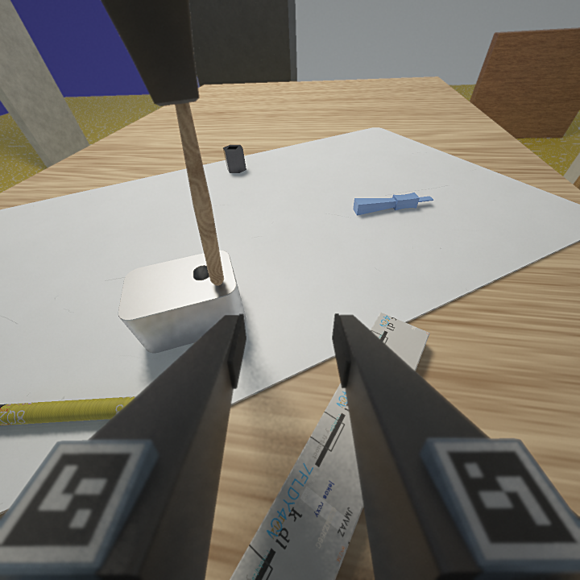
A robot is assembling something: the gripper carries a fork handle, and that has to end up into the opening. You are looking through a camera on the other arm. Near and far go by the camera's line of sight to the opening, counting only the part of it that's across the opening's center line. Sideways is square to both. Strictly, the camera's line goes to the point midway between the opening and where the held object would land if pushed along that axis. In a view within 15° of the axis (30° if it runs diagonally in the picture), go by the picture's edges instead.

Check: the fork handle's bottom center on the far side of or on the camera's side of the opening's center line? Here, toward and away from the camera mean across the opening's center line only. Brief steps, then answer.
Bottom at (217, 281), opening at (201, 272)
Gap along the axis ≈ 1.4 mm
Pushed straight in, it lands at (218, 282)
Its miss has a component of 14.7 px towards the camera
Scale that way ≈ 1.0 px/mm
Offset = 14.7 / 1.0 = 14.7 mm
=> Camera's side
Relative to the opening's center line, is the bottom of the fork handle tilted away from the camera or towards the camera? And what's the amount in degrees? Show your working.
If it were straight, the fork handle would be seen about 49° from end-on
It's seen about 44° from end-on
Its upper end leans 49 - 44 = 5° towards the camera, so its bottom points away from the camera
=> Away, 5°
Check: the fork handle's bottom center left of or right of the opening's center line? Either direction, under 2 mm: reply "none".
Right
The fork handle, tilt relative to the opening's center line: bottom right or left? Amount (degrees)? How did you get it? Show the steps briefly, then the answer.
Bottom at (217, 281)
50 mm back along its center line: (203, 212)
If it were straight, that would be at (192, 209)
The difference has a component of 9.3 px right
At about 2.08 px/mm, that's 9.3 / 2.08 = 4.5 mm
Its upper end leans asin(4.5 / 50) = 5° that way, so its bottom points left
=> Left, 5°
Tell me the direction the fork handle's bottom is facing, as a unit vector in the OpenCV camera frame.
[-0.07, 0.65, 0.75]
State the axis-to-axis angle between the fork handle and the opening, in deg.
7°
